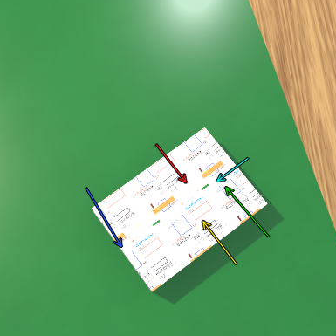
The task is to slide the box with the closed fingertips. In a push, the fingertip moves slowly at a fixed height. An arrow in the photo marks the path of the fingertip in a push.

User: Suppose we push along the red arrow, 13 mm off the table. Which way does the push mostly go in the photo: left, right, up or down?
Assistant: down

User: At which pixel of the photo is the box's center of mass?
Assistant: [178, 208]

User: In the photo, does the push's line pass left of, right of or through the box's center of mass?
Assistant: Right of it

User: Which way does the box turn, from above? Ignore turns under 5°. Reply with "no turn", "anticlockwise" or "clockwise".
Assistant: clockwise
